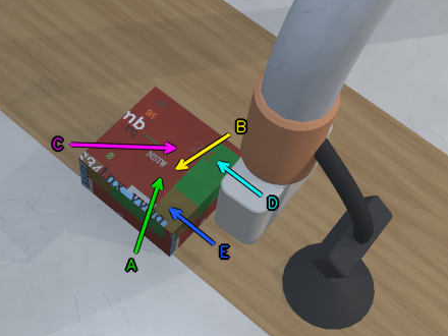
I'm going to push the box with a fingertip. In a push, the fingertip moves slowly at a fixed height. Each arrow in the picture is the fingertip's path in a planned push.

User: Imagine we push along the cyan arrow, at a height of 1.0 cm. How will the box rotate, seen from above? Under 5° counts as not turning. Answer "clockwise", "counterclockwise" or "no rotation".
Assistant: counterclockwise

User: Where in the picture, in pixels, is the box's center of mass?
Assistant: (162, 170)

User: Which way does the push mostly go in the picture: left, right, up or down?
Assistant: left

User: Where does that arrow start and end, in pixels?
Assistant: From (260, 194) to (219, 163)
